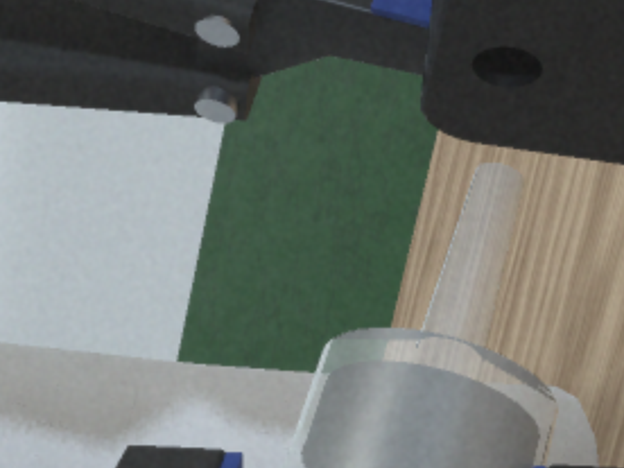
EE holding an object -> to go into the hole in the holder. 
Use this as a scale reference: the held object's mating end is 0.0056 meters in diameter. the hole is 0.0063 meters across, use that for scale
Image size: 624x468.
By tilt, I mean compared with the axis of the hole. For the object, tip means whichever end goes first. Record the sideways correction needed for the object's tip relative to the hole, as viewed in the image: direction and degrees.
Left, 10°
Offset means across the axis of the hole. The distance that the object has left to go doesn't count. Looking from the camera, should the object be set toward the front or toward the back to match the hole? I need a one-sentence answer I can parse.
It should be set toward the front.
